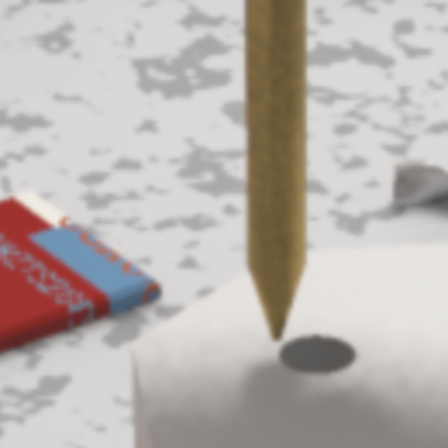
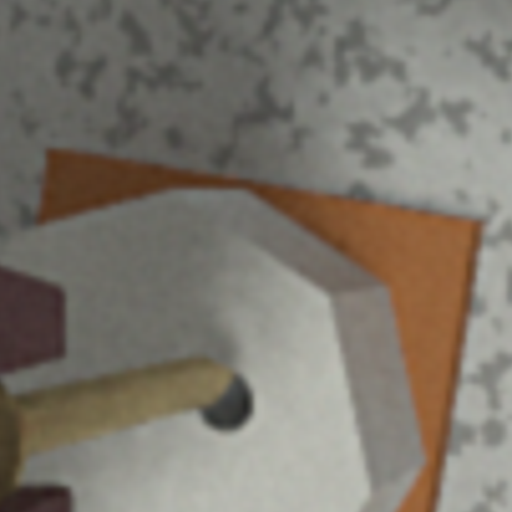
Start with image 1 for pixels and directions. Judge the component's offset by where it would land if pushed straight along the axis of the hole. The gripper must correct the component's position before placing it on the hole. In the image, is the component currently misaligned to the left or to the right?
To the left

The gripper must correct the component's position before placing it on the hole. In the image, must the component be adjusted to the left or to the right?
To the right
